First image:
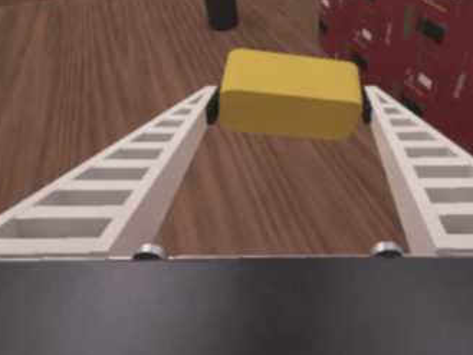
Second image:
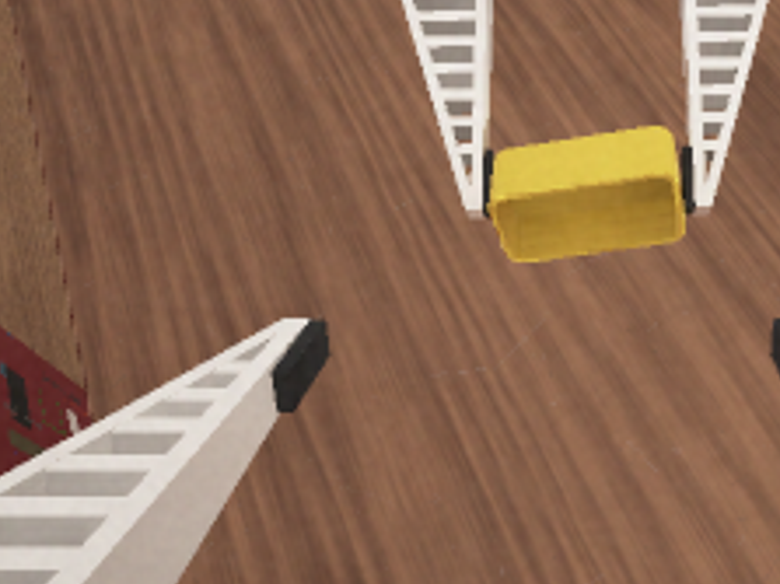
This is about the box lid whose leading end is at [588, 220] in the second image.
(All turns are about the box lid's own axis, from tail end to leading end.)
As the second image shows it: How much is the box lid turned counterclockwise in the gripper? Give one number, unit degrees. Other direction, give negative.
10.1
